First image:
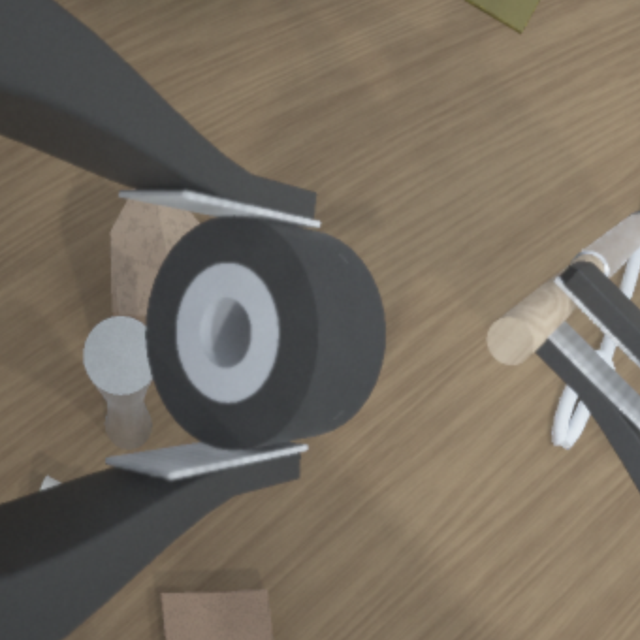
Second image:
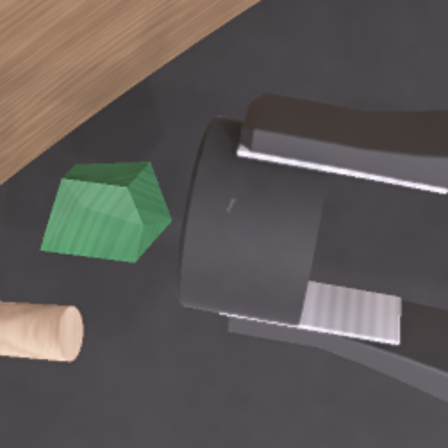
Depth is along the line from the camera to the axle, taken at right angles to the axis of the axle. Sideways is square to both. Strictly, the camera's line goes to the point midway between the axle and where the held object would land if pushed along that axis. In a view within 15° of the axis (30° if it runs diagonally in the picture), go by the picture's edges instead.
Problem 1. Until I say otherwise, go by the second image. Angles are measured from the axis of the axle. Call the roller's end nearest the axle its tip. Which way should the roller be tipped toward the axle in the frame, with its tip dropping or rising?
dropping
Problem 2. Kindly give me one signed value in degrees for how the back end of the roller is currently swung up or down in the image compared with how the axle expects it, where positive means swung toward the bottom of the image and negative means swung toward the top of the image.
+7.5°
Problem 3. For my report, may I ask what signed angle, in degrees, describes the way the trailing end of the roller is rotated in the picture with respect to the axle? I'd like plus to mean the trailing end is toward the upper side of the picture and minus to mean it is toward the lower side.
-7.5°
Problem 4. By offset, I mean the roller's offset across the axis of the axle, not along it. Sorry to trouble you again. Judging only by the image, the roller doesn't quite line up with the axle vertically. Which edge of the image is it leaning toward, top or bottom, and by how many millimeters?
Top, 19 mm
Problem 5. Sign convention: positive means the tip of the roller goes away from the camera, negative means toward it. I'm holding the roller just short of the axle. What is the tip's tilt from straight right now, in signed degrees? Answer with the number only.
-12.3
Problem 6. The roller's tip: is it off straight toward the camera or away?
Toward, by 12.3°.
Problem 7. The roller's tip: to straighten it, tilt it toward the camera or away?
Away, by 12.3°.
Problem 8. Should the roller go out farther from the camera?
No
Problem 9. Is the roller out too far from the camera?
Yes
